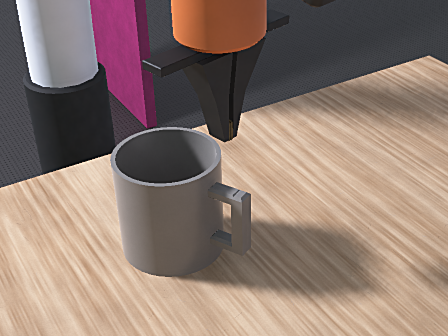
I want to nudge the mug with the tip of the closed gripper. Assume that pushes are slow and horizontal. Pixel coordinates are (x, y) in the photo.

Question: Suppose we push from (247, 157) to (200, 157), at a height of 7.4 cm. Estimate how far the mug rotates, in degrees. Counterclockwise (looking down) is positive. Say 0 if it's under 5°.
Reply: 14
